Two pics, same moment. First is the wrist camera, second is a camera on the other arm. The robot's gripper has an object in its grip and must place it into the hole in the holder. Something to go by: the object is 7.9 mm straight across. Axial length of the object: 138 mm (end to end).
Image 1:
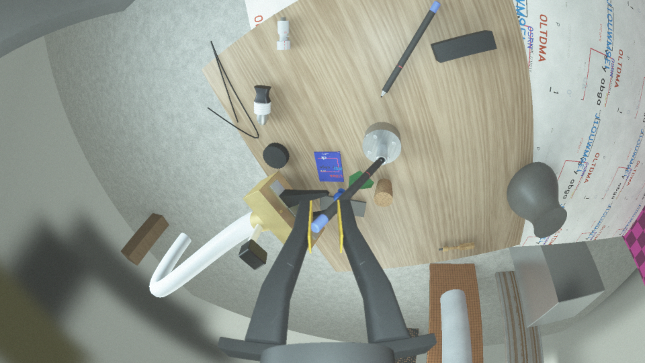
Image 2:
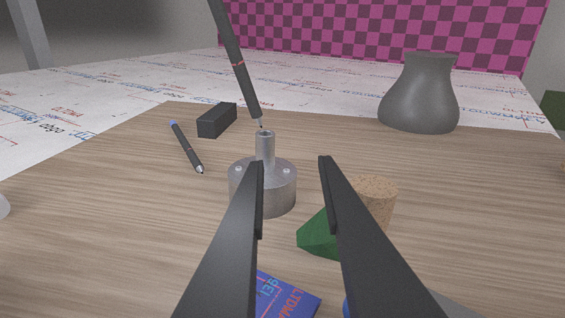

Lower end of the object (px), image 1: x=381, y=159
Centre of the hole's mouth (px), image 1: x=381, y=160
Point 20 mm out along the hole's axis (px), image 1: x=380, y=170
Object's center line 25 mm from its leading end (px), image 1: x=374, y=167
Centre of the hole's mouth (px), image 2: x=265, y=132
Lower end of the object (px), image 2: x=261, y=128
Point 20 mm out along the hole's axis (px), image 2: x=265, y=103
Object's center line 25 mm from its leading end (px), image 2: x=249, y=94
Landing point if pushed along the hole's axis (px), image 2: x=261, y=131
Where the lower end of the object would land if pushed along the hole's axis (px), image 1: x=381, y=158
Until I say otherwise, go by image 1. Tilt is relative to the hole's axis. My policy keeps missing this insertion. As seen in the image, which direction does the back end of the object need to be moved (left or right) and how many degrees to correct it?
Right, 17 degrees
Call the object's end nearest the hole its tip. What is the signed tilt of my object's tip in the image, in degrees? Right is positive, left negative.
17°
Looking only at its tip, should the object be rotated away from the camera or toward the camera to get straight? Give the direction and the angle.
Toward the camera, 9°
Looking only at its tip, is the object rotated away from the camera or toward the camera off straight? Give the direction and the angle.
Away from the camera, 9°
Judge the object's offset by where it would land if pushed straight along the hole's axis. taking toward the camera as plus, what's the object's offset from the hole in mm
+3.1 mm
